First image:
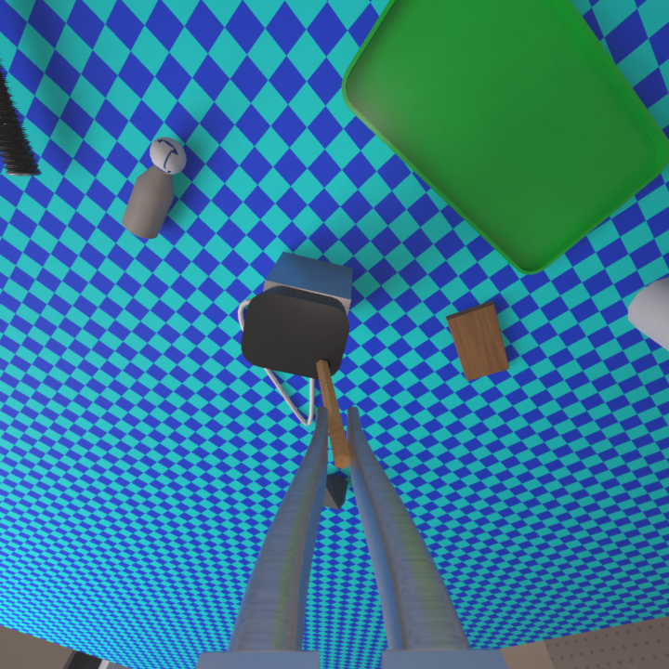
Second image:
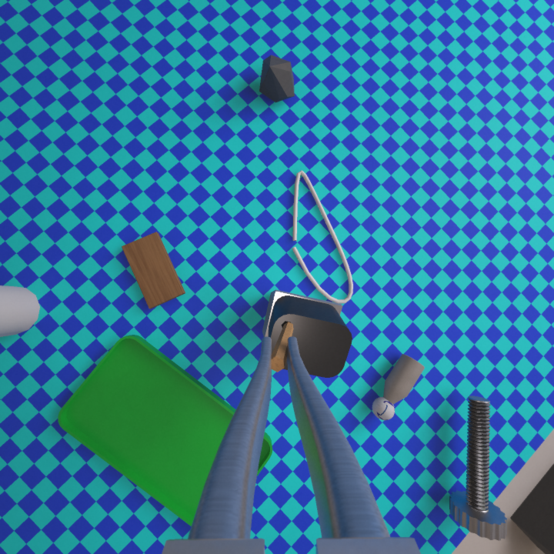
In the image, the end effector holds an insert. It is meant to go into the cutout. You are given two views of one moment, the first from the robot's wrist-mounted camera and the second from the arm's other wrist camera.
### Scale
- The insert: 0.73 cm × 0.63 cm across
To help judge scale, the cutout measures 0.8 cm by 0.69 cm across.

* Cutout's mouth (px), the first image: (324, 364)
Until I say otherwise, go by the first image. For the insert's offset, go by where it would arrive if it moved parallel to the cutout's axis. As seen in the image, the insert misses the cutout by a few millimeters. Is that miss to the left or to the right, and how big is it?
To the left, 1.4 mm
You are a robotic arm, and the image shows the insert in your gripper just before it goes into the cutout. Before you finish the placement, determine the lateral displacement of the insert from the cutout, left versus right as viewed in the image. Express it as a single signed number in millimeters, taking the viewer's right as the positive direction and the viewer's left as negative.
-1.4 mm
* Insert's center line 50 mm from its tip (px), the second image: (281, 347)
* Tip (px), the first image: (322, 364)
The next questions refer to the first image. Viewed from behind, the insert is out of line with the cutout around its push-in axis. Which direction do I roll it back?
Counterclockwise
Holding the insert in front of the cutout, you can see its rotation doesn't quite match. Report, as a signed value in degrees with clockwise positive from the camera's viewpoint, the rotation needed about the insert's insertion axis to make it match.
-10 degrees
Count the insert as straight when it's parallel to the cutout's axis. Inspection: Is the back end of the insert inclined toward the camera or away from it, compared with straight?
The back end is inclined 10° away from the camera.
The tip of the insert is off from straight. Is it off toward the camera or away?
toward
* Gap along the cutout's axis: 0.8 mm
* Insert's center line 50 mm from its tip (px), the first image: (334, 420)
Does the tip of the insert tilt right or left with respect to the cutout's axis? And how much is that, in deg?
Left, 8 degrees
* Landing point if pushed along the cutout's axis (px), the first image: (322, 364)
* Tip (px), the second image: (288, 326)
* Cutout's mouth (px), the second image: (286, 325)
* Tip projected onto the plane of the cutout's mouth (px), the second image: (288, 326)
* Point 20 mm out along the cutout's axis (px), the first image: (323, 377)
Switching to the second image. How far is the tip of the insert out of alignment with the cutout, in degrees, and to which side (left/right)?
6 degrees, right
